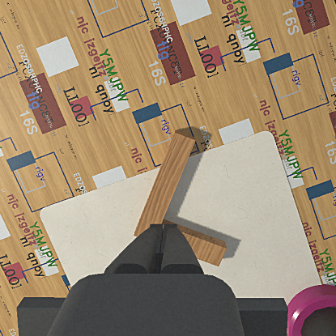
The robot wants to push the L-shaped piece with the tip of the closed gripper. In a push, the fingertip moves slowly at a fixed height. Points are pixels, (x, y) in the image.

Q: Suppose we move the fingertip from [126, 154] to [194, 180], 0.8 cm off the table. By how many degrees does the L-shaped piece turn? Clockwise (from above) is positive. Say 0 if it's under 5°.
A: 32
